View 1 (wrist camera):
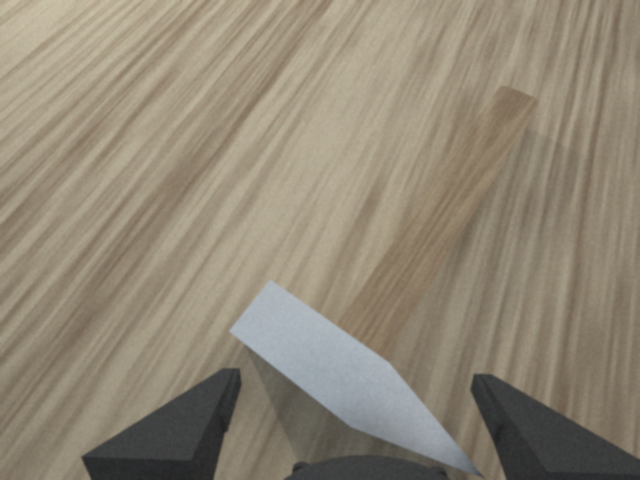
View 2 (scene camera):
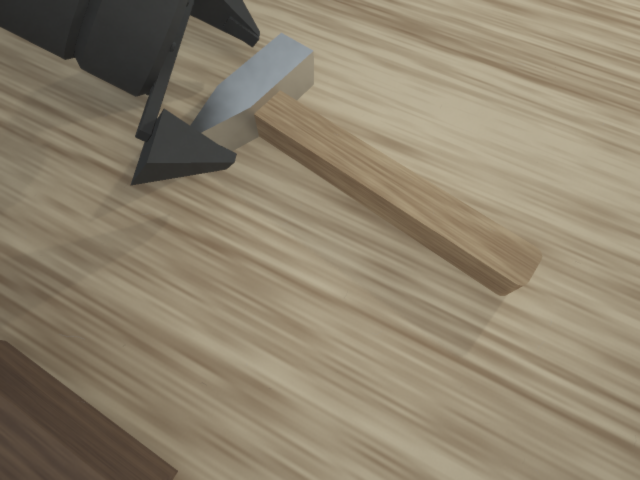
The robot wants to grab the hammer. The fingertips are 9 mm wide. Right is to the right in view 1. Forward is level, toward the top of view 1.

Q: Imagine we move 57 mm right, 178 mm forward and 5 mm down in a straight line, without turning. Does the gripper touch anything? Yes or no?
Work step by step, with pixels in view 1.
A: Path of the gripper's tip: (355, 378) to (431, 76)
Height above the table: 23 mm to 18 mm
After 10 mm, a finger hits the hammer at (248, 344).
Answer: Yes
